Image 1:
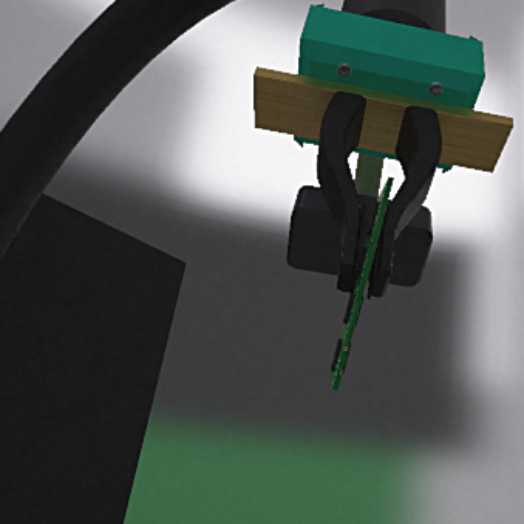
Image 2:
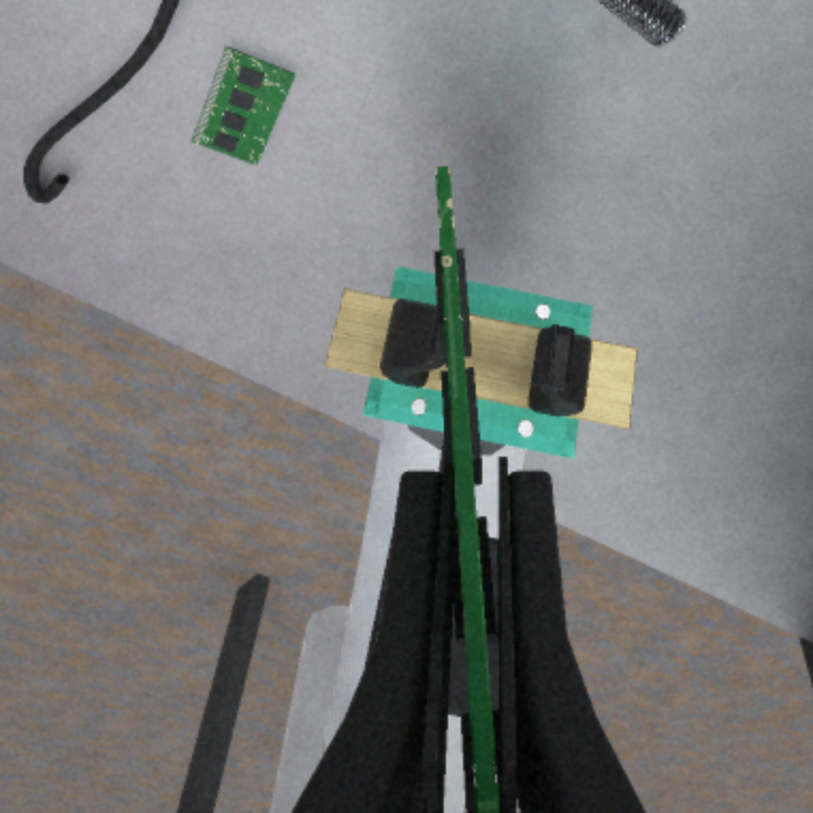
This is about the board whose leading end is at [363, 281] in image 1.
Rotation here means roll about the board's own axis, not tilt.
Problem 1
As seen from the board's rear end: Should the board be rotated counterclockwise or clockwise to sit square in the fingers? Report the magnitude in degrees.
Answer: Clockwise, 6°
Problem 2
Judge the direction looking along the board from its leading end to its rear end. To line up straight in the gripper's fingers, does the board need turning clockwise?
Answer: No
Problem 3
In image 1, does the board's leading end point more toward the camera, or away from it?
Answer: Toward
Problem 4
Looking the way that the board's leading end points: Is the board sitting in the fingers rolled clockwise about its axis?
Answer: No
